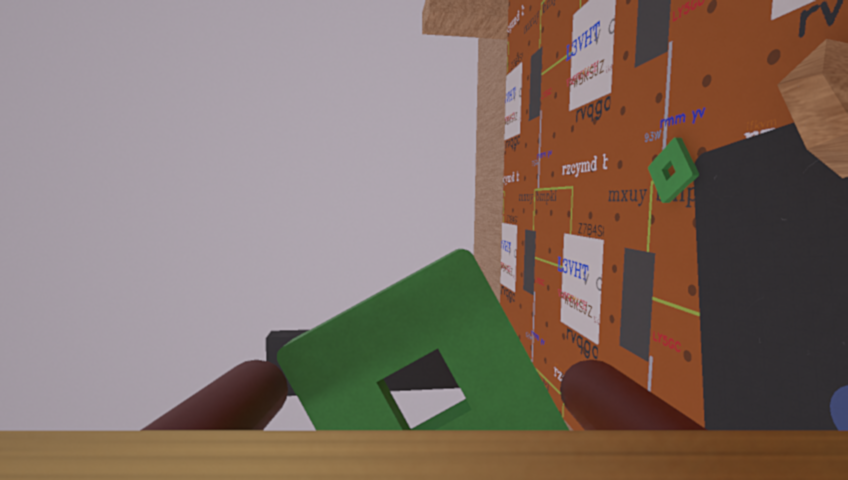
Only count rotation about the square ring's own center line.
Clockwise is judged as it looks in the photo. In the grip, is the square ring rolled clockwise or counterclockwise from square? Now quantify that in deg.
counterclockwise, 29 degrees
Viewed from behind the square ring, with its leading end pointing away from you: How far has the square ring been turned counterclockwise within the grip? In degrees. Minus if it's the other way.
29
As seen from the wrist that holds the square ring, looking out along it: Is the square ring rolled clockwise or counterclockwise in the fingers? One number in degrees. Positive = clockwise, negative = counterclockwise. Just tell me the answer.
-29
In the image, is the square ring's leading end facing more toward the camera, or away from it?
away
